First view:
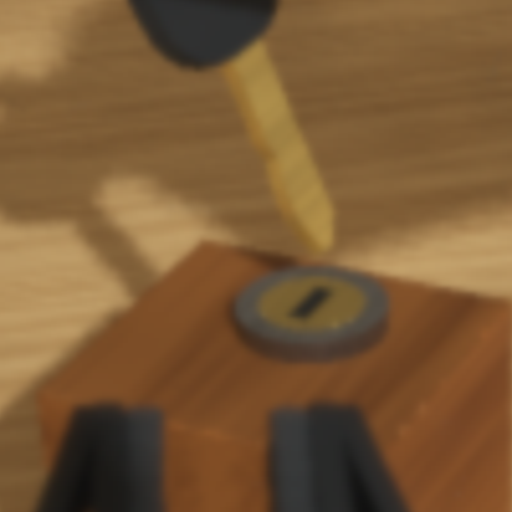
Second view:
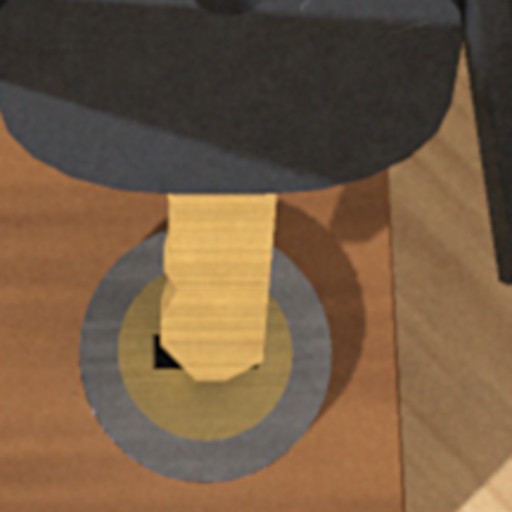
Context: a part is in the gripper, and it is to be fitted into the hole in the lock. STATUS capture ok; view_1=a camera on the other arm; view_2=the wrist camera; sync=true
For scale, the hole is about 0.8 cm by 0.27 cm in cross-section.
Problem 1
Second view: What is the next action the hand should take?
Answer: Tilt the part's back end 22 deg down in the image, pivoting on its tip. Shift the part 2.0 mm up in the image. Then guide it straight in.
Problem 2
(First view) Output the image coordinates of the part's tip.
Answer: x=323, y=248
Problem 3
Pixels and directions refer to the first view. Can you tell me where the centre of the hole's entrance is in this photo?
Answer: x=311, y=303
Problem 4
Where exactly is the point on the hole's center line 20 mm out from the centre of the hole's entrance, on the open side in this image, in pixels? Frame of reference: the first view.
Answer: x=304, y=158
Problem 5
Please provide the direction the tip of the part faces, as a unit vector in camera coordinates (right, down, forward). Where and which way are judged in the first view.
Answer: [0.41, 0.87, 0.29]
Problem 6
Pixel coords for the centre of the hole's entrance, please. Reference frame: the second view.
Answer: x=205, y=351
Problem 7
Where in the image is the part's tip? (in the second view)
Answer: x=210, y=367
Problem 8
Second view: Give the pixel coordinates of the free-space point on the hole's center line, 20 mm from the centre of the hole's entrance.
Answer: x=216, y=322
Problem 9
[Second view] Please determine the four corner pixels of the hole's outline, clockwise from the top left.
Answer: x=152, y=333, x=257, y=332, x=258, y=368, x=152, y=369
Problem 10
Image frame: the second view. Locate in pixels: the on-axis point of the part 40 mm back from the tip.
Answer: x=224, y=57
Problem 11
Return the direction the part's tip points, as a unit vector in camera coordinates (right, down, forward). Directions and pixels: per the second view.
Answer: [0.02, 0.62, 0.78]
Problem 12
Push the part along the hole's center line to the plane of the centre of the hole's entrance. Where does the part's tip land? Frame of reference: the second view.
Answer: x=205, y=377
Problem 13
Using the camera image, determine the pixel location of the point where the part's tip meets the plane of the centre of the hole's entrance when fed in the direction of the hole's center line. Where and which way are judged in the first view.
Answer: x=326, y=306
